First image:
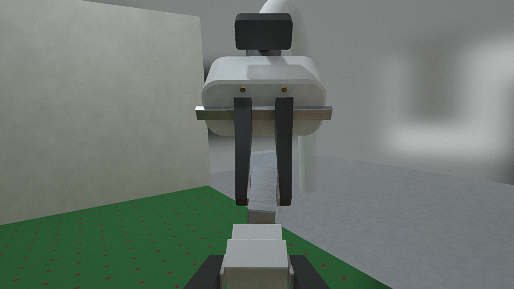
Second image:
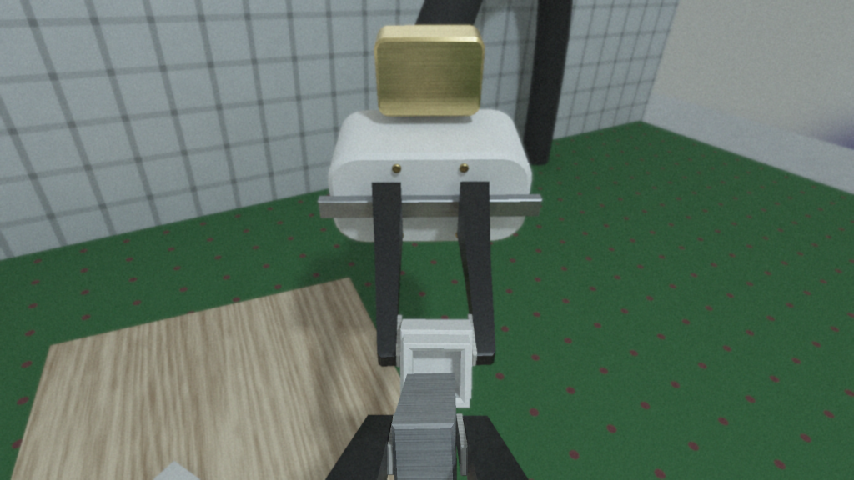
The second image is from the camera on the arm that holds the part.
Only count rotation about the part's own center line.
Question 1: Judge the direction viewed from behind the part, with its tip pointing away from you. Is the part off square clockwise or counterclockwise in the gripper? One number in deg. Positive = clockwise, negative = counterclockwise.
-3

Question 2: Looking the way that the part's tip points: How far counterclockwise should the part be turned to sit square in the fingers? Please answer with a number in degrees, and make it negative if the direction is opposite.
-3
